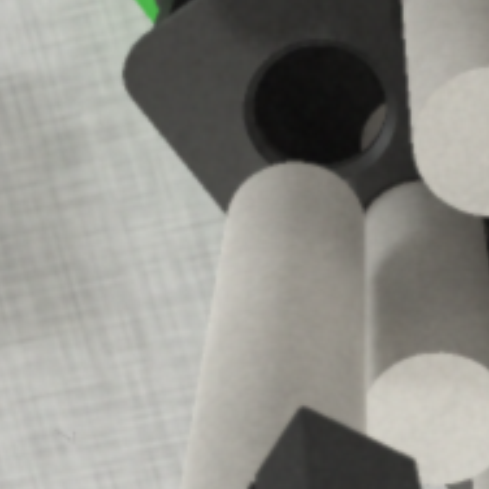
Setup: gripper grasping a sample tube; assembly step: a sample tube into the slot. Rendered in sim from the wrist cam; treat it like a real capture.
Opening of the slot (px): [319, 111]
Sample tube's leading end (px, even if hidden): [295, 223]
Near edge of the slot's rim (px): [324, 48]
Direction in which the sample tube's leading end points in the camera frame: [0.05, -0.36, 0.93]
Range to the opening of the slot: 24.0 cm
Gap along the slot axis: 24.3 mm
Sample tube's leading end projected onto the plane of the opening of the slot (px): [301, 150]
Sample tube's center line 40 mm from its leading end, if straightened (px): [282, 384]
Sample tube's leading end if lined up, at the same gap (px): [315, 181]
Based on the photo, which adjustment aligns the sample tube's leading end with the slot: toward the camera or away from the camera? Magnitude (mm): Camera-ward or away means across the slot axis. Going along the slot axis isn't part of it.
Toward, 5.7 mm
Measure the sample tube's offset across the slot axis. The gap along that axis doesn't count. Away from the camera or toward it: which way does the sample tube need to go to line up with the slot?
toward
